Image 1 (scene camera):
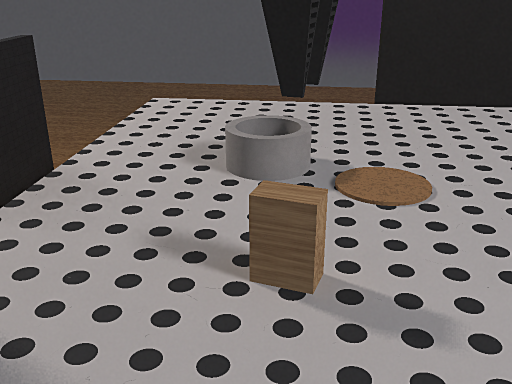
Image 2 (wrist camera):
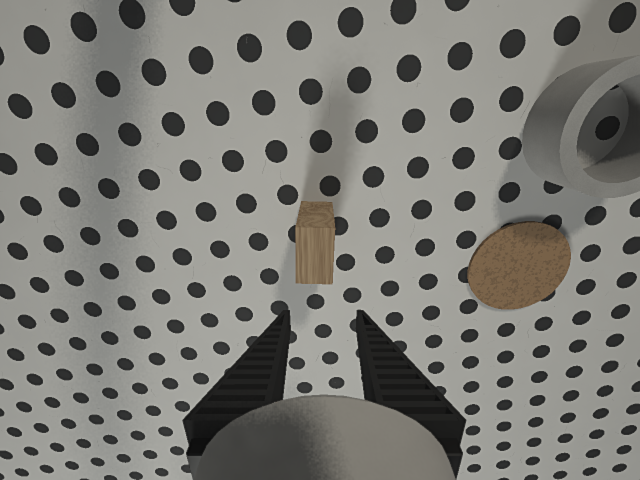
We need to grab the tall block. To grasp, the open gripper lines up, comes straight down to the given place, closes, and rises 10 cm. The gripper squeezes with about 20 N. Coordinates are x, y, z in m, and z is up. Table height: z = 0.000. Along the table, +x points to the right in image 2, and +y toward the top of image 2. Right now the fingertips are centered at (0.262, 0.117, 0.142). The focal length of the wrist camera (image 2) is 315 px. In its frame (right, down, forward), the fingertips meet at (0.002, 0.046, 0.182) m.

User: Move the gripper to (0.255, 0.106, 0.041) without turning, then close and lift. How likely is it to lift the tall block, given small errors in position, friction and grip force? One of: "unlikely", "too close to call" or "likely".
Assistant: likely

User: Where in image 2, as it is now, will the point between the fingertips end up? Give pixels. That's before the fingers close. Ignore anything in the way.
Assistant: (315, 258)
